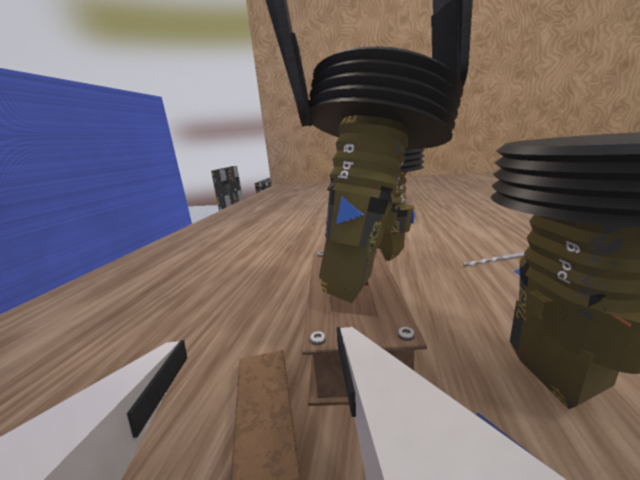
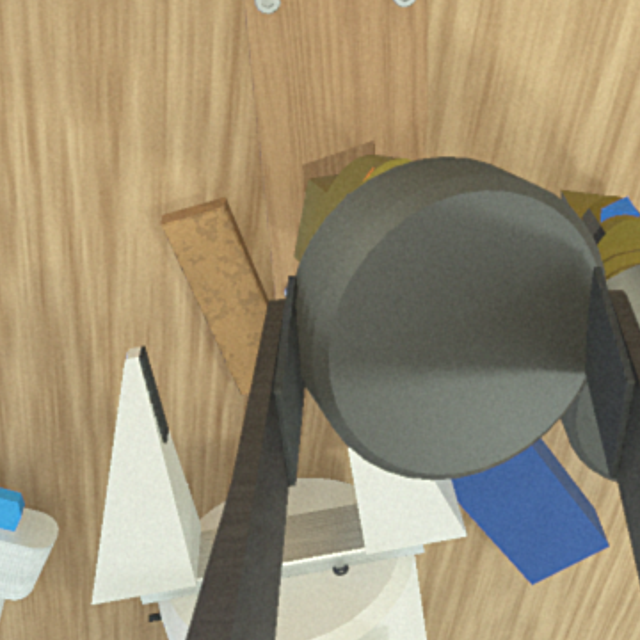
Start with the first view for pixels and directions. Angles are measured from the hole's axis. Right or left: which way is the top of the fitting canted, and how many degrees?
Right, 15 degrees
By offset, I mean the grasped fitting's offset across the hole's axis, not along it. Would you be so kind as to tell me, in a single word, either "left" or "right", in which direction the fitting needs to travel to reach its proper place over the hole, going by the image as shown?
right
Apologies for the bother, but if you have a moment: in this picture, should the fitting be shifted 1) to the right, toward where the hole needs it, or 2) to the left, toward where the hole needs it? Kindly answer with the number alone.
1
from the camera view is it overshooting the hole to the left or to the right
to the left
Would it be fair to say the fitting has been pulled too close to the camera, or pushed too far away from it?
pulled
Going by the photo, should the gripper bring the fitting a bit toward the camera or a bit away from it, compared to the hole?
A bit away from the camera, 3 mm.
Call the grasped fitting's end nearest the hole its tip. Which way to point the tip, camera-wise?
Away from the camera.
